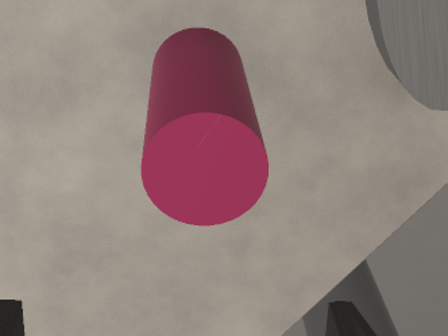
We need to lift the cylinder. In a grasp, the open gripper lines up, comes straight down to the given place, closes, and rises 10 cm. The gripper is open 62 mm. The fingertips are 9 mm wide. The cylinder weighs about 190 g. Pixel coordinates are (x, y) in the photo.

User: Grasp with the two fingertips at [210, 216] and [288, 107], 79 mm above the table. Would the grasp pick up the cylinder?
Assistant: No
